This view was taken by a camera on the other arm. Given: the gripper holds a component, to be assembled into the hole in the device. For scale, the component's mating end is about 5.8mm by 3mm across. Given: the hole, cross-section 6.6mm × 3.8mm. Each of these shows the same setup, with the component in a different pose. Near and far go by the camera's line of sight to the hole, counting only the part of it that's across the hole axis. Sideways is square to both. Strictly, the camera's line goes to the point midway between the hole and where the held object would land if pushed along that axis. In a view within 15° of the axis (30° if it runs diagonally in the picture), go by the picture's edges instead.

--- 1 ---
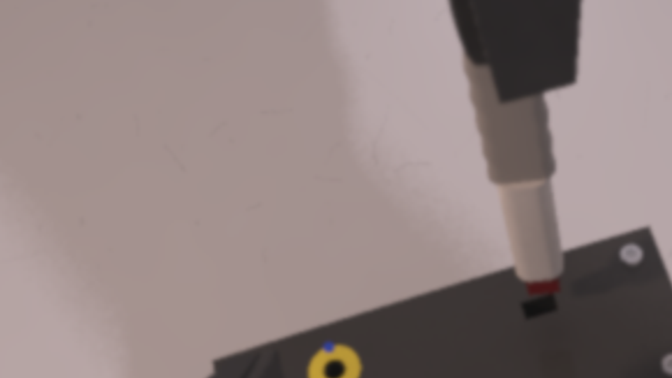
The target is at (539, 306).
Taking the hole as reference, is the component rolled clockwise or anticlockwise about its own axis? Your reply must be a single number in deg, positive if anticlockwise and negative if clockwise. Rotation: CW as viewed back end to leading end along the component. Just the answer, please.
-12

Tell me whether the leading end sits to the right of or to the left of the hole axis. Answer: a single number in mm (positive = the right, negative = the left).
+1

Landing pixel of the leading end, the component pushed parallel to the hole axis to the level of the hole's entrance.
(547, 307)

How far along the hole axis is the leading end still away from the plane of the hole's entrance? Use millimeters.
8 mm

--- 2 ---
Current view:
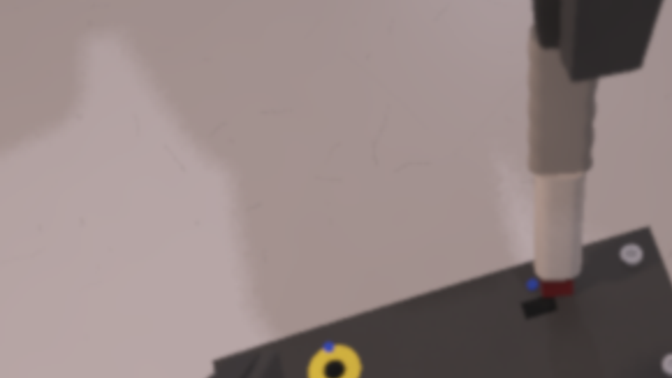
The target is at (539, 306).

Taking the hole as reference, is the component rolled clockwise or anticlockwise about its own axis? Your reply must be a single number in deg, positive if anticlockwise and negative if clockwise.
-11

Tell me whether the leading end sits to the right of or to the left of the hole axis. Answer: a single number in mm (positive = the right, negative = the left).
+4

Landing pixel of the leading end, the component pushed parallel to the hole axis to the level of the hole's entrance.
(556, 291)

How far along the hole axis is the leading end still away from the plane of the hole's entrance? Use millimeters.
1 mm

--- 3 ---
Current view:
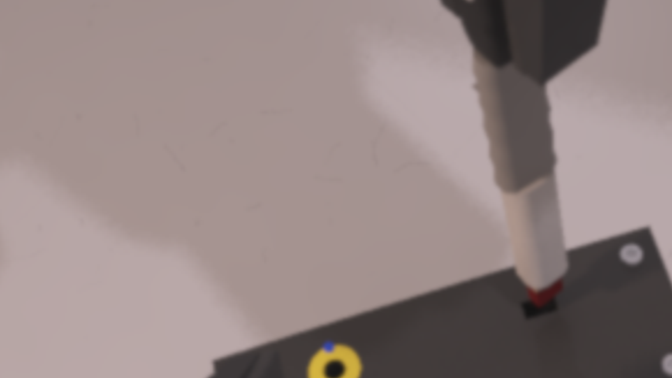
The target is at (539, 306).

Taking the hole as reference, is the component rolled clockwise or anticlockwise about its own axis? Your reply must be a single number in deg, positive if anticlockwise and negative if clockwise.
+23

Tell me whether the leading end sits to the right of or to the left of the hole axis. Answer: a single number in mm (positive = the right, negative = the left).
+2

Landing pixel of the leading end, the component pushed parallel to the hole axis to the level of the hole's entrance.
(548, 303)

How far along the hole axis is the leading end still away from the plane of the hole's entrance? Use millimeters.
4 mm

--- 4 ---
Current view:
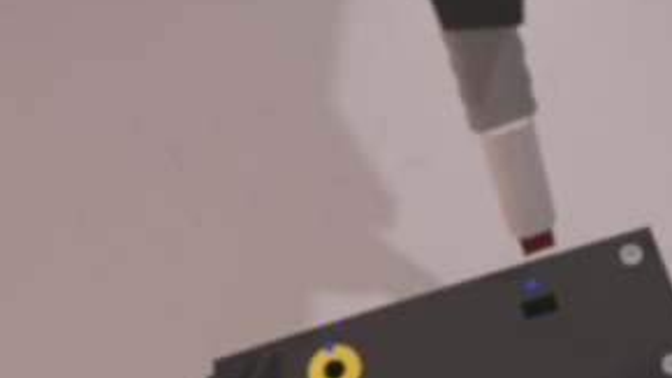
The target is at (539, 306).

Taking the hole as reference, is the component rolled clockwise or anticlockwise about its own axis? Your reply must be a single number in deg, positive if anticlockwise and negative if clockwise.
+2

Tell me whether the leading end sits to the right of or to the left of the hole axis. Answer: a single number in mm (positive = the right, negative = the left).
+2

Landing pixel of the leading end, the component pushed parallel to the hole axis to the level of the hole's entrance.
(546, 294)

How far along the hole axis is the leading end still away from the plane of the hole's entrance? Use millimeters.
18 mm

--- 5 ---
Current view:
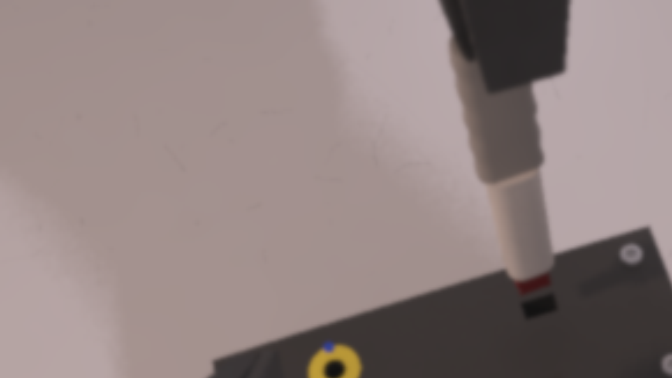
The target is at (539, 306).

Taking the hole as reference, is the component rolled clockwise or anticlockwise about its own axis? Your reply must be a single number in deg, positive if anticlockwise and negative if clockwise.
+4

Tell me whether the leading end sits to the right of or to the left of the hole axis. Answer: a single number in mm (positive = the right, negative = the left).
0

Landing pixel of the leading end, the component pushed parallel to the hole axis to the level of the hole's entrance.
(538, 312)

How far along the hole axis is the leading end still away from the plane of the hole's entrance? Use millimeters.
11 mm

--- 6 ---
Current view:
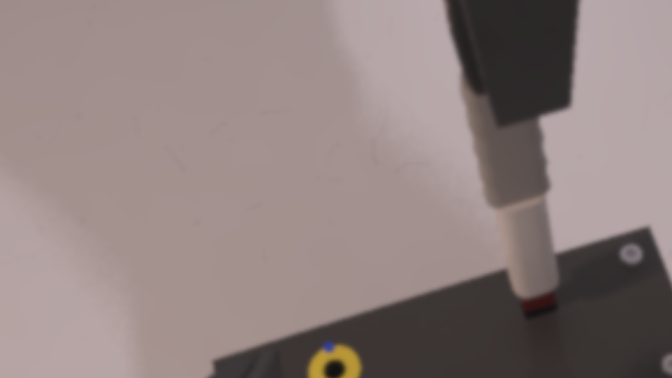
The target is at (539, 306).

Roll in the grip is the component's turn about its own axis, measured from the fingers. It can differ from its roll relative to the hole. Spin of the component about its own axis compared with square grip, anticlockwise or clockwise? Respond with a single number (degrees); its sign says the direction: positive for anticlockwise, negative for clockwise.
0

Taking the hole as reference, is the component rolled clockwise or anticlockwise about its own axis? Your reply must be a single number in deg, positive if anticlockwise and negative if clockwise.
0

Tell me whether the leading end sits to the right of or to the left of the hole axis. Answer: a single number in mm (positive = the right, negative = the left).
0

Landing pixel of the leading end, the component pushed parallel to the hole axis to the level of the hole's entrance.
(539, 306)

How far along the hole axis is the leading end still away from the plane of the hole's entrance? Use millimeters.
2 mm

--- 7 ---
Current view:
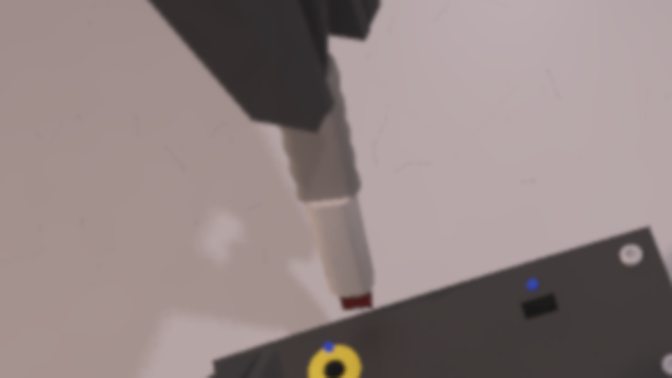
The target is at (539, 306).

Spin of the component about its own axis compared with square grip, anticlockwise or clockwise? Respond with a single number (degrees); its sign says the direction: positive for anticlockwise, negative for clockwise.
+24

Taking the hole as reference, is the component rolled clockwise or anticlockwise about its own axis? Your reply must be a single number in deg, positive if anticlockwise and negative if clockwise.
-9

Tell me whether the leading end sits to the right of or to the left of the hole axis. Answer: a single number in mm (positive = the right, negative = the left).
-32

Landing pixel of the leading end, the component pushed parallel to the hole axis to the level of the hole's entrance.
(362, 313)

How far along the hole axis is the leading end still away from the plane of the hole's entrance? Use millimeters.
4 mm
